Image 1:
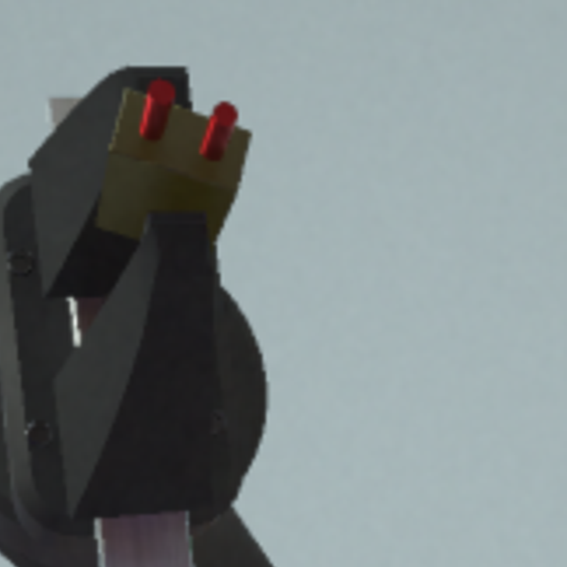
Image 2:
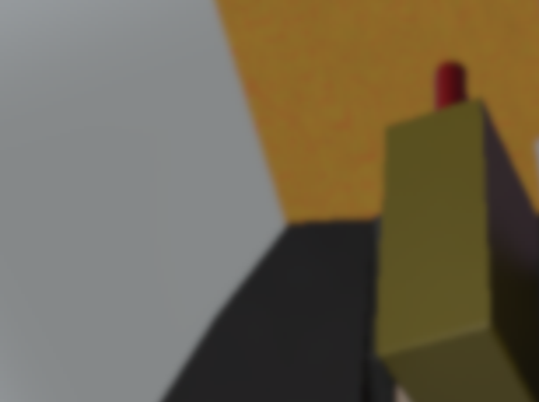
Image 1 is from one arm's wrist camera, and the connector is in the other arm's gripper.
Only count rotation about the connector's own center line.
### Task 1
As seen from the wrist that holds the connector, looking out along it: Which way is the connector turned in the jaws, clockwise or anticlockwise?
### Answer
Anticlockwise
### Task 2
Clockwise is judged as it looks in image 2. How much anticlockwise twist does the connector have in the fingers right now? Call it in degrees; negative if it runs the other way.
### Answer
20
